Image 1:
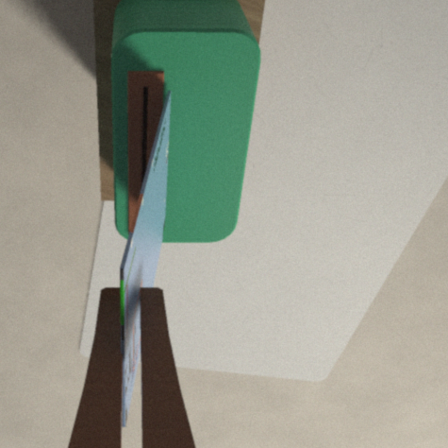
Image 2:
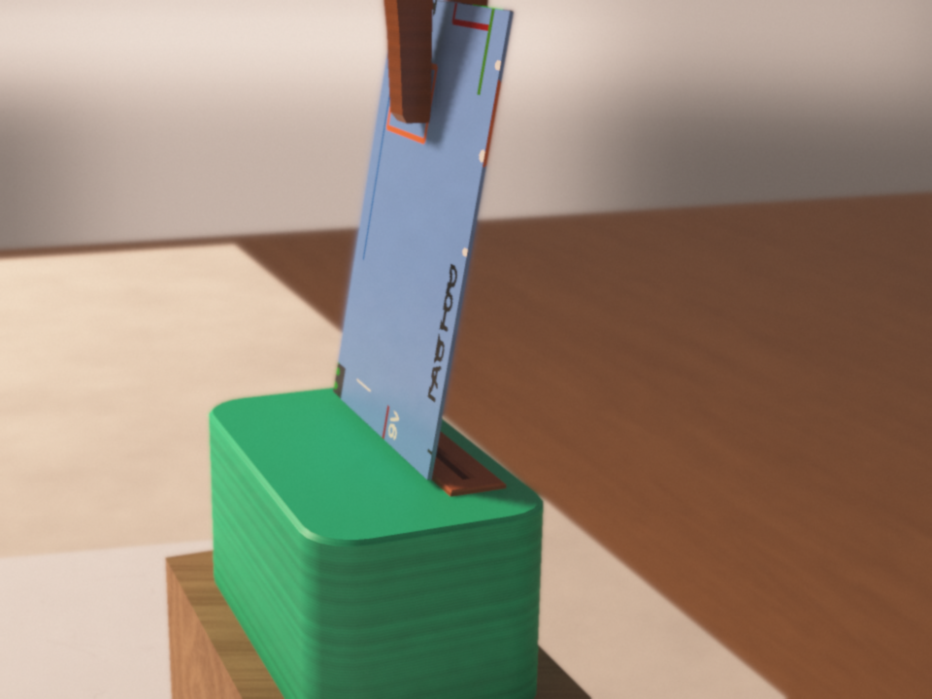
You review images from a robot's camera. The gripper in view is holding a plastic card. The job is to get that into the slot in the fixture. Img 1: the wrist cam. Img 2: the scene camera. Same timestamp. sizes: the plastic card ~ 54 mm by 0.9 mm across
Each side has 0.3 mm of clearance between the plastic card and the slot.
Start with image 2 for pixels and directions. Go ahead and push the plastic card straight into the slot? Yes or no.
No. Tilt the plastic card's back end 9 degrees left and 3 degrees closer to the camera, pivoting on its tip. Move the plastic card 7.2 mm right and 2.2 mm farther from the camera. Then guide it straight in.
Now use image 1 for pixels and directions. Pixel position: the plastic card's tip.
(166,164)
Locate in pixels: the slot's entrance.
(144,162)
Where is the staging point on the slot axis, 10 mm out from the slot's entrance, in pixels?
(145,178)
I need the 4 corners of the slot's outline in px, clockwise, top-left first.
(143,89), (148,89), (145,223), (141,223)
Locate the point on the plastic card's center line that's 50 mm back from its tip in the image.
(145,257)
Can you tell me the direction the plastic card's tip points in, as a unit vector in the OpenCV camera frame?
[0.16, -0.61, 0.78]
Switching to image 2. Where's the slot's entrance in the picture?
(413,431)
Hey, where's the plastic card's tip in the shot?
(377,432)
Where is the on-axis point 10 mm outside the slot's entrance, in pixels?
(414,384)
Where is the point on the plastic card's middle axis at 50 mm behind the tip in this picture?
(418,189)
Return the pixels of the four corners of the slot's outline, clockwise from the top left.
(365,393), (372,392), (469,475), (462,476)
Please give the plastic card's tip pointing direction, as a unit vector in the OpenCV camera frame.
[-0.17, 0.96, 0.22]
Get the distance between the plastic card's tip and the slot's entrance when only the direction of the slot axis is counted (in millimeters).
0.5 mm
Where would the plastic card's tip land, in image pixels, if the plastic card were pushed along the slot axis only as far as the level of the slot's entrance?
(377,435)
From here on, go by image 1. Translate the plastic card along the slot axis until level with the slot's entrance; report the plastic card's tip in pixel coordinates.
(166,163)
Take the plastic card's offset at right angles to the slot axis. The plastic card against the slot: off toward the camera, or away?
away
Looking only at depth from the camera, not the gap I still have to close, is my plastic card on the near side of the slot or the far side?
It's on the far side.
